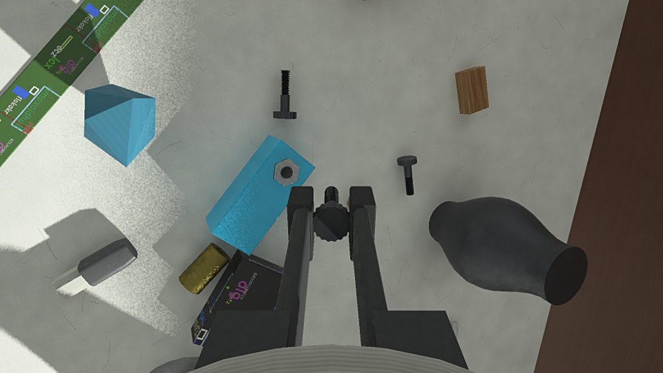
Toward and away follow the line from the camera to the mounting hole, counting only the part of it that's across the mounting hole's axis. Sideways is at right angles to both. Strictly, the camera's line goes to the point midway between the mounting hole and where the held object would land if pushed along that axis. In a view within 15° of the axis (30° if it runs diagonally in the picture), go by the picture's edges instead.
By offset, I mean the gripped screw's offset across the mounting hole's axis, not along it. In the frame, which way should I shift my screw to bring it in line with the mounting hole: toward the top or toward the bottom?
bottom
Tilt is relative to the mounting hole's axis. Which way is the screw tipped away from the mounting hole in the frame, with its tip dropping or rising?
rising
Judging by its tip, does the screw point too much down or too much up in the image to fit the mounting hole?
up
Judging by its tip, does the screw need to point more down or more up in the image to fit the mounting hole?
down
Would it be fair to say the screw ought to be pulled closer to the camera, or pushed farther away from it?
pushed
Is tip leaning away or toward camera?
away
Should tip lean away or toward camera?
toward
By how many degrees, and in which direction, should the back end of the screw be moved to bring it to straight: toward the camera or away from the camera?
15°, away from the camera
